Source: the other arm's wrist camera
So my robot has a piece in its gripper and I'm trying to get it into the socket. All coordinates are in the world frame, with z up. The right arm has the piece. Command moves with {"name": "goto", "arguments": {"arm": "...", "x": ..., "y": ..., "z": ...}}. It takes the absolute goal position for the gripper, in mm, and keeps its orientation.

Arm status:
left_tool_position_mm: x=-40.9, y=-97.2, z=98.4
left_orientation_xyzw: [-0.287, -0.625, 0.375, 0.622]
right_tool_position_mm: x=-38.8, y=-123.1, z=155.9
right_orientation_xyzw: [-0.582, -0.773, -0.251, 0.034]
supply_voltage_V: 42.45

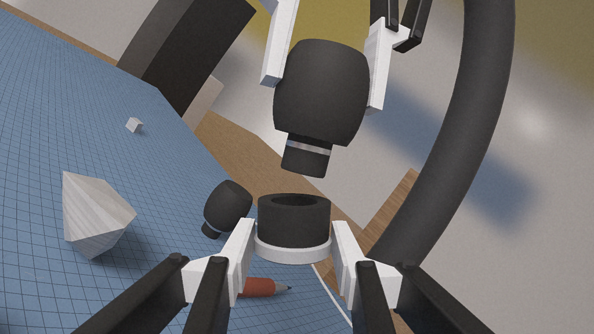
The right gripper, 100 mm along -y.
{"name": "goto", "arguments": {"arm": "right", "x": -38.8, "y": -223.1, "z": 155.9}}
